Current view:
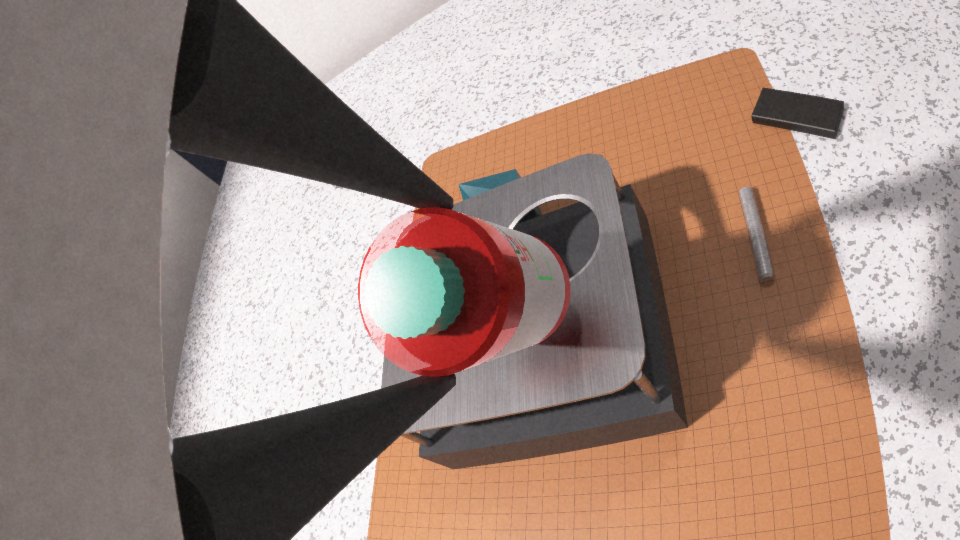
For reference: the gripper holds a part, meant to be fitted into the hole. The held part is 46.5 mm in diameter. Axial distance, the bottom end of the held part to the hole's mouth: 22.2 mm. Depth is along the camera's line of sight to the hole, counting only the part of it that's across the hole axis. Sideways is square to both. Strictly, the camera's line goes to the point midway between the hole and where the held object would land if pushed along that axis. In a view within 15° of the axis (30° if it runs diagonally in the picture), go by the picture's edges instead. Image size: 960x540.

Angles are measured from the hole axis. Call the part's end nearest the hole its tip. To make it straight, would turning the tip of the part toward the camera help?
Yes

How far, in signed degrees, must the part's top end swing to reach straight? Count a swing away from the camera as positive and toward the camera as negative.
+29°

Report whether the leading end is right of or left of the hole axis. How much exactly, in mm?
Left, 25.6 mm

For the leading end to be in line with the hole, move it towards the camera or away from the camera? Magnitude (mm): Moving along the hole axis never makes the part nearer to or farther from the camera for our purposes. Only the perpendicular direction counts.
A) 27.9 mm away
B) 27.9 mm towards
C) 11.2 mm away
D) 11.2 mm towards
A

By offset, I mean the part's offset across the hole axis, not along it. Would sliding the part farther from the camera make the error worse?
No

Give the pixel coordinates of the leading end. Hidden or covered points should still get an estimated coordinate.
(515, 290)

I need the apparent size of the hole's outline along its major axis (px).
105 px

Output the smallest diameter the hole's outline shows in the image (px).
78 px

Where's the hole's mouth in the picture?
(549, 240)

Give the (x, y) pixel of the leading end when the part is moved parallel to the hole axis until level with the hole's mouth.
(539, 313)
